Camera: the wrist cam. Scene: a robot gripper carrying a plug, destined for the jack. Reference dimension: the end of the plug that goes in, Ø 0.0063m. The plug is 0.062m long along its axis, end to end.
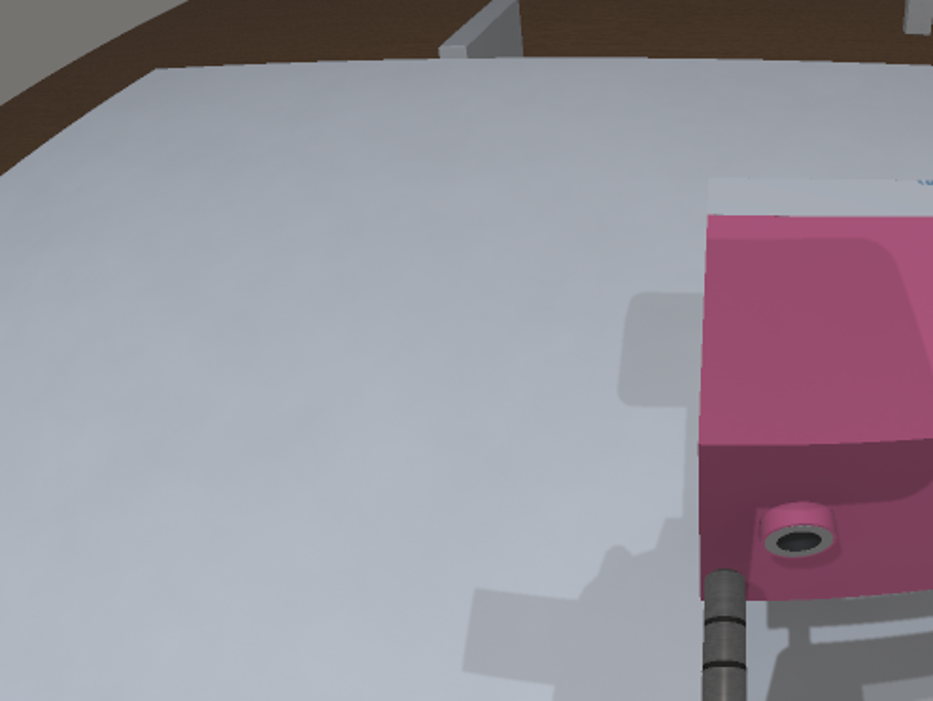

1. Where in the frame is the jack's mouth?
(799, 541)
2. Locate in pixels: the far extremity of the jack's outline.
(798, 551)
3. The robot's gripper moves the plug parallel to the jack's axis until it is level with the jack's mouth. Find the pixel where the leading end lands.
(725, 567)
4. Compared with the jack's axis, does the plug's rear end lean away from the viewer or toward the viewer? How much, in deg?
toward, 1°
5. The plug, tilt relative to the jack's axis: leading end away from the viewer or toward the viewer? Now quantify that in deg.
away, 1°
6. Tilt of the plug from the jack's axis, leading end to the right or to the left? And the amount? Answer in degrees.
0°
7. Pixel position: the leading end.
(725, 574)
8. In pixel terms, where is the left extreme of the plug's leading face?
(711, 574)
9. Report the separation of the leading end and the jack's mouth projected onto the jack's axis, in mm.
1.2 mm
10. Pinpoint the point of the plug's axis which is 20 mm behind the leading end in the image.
(724, 687)
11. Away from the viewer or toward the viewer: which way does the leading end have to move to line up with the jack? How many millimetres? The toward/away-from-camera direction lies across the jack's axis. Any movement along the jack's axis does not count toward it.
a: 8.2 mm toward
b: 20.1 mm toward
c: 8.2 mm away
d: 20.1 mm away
a
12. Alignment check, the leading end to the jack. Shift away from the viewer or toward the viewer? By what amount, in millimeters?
toward, 8.2 mm
